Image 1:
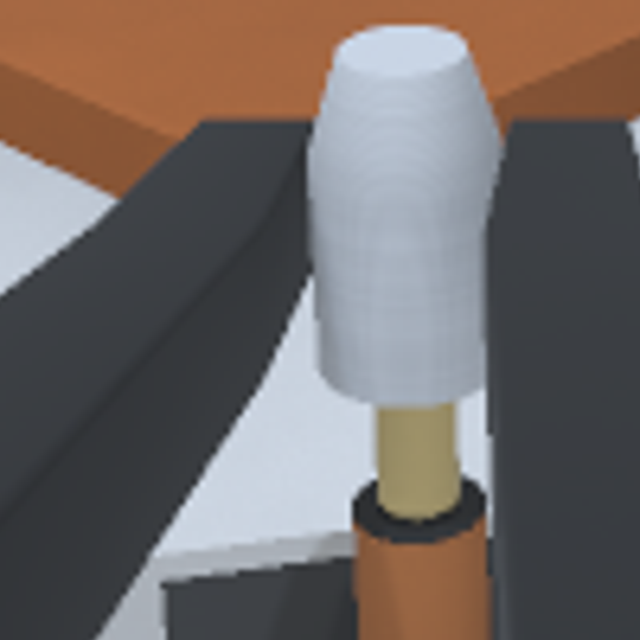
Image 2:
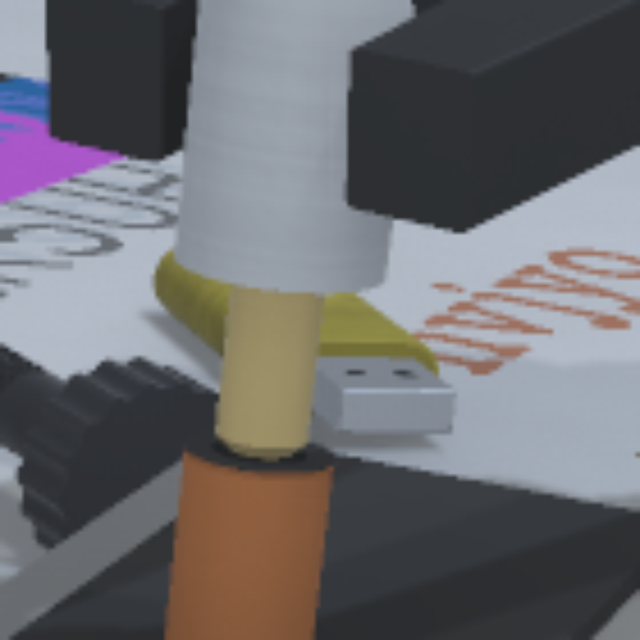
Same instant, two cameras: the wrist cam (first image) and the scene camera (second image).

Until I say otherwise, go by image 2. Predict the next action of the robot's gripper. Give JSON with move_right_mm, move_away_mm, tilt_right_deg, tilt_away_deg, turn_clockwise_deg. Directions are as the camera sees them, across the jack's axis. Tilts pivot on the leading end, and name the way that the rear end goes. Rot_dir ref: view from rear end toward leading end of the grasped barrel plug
{"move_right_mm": 0.0, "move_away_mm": 0.0, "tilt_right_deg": 0, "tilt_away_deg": 0, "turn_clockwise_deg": 0}
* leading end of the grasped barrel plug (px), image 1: (419, 503)
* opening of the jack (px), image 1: (419, 505)
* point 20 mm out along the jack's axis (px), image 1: (409, 236)
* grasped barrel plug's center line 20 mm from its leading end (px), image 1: (408, 233)
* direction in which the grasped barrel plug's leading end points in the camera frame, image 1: [0.00, 0.94, 0.33]
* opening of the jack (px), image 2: (259, 451)
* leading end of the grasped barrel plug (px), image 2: (260, 449)
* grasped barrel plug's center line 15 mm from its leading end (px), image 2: (287, 198)
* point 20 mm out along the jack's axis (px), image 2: (296, 115)
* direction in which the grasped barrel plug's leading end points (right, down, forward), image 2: [-0.10, 0.93, 0.35]
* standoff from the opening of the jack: 0 mm
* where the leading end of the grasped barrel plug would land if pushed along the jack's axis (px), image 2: (259, 451)
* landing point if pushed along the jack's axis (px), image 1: (419, 505)
